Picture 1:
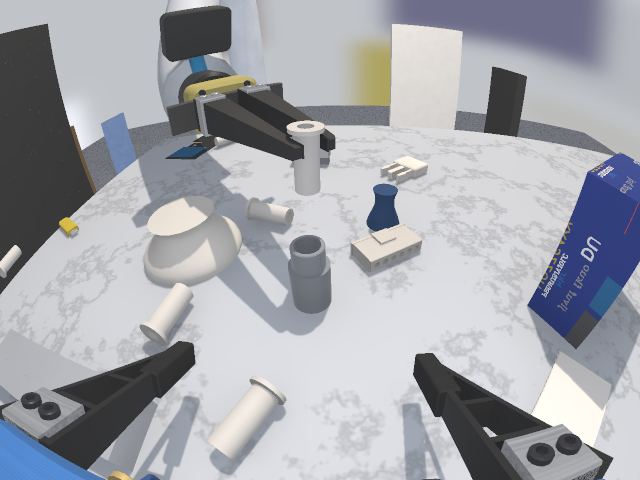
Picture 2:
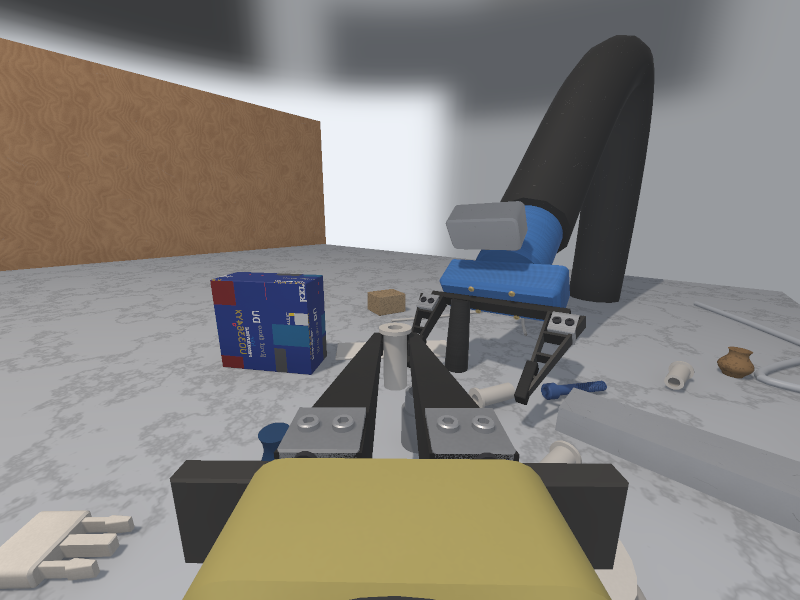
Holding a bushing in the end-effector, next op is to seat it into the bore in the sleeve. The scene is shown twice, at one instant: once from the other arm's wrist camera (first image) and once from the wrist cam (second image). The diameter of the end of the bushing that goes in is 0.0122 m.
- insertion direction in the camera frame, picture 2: [-0.01, 0.96, 0.27]
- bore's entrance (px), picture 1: (307, 245)
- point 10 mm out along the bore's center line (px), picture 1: (305, 226)
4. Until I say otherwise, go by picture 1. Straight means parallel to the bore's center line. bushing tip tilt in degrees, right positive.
-2.2
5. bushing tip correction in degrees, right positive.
2.2
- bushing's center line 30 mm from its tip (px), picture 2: (395, 330)
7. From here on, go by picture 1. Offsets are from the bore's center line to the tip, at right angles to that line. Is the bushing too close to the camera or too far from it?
Too far
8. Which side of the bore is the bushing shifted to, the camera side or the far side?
The far side, 24.0 mm.
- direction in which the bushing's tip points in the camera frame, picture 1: [0.01, 0.77, 0.63]
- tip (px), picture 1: (307, 189)
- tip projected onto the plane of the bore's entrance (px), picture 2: (395, 410)
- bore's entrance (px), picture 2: (418, 391)
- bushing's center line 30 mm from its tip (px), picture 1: (305, 130)
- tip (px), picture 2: (395, 385)
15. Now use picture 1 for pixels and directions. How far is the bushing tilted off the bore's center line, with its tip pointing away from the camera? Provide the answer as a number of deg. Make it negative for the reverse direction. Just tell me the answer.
2.1
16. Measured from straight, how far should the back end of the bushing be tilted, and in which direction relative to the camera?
2.1°, away from the camera
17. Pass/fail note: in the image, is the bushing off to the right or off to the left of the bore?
Off to the right
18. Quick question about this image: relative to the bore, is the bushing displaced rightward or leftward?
It's displaced rightward.
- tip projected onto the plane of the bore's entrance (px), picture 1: (309, 215)
